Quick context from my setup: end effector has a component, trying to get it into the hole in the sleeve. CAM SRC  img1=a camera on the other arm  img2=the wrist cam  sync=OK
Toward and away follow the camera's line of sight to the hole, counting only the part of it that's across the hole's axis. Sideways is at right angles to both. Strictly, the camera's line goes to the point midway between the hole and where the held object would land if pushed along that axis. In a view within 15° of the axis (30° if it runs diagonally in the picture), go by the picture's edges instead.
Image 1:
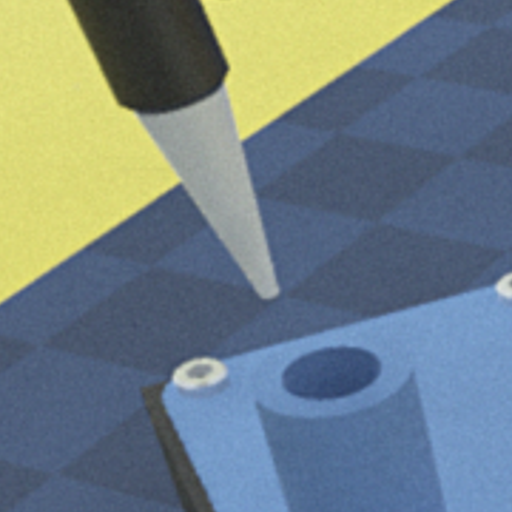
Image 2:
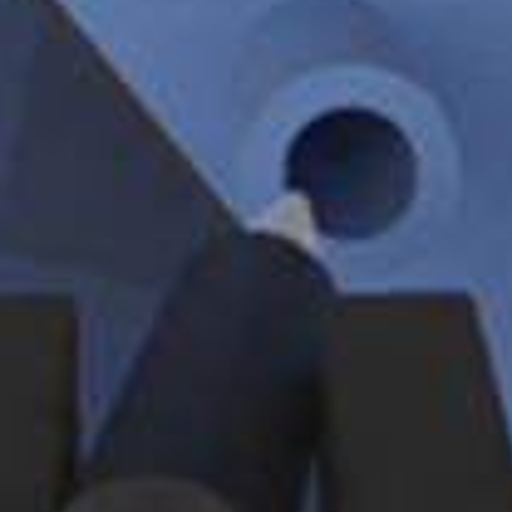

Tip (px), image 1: [270, 294]
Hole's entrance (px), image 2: [350, 173]
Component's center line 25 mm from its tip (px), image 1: [161, 57]
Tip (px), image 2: [295, 205]
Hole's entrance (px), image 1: [331, 372]
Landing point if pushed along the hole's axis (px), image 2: [289, 169]
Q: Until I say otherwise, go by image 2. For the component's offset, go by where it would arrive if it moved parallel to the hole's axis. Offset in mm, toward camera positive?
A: 1.4 mm
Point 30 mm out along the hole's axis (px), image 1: [258, 99]
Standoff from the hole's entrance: 8.8 mm
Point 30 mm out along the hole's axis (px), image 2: [390, 315]
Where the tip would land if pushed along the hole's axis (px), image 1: [290, 367]
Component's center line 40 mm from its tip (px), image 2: [212, 436]
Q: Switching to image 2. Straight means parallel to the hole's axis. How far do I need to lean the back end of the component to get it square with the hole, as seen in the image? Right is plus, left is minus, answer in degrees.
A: 9°
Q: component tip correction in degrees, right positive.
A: -9
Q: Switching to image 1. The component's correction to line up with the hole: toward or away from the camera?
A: Toward
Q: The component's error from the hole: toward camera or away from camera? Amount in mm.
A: Away from camera, 2.7 mm.
